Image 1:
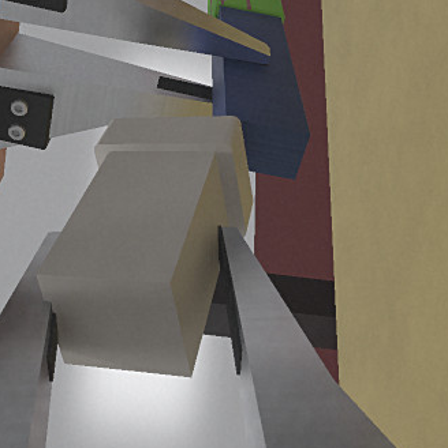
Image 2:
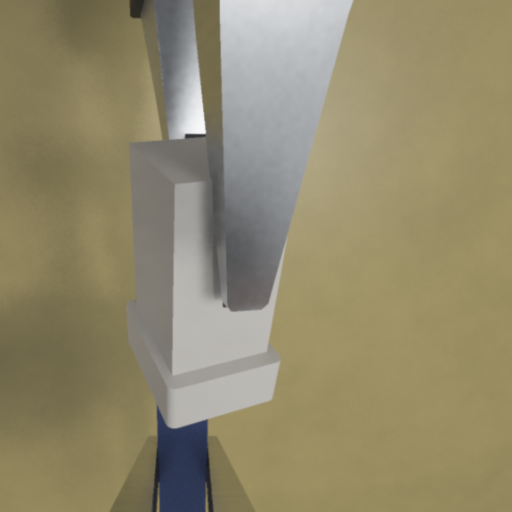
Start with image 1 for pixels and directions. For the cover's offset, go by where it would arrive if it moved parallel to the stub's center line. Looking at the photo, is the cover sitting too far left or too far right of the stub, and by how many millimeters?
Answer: Too far left, 17.8 mm
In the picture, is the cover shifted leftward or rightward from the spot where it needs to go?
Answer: It's shifted leftward.
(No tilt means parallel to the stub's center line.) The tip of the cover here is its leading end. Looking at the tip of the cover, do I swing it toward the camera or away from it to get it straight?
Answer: Toward
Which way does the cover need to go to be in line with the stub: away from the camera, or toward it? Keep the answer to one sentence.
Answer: It needs to go away from the camera.
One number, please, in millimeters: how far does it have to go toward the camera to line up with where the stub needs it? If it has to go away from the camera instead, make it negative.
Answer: -1.7 mm
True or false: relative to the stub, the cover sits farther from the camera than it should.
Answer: False
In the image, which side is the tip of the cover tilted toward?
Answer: Right
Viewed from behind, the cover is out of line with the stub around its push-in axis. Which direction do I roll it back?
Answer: Clockwise
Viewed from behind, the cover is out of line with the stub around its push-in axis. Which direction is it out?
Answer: Counterclockwise
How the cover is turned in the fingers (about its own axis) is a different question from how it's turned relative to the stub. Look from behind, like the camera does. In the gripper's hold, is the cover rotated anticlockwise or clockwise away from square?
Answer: It's rotated anticlockwise by 11 degrees.
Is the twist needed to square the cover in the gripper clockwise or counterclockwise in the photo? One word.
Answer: clockwise
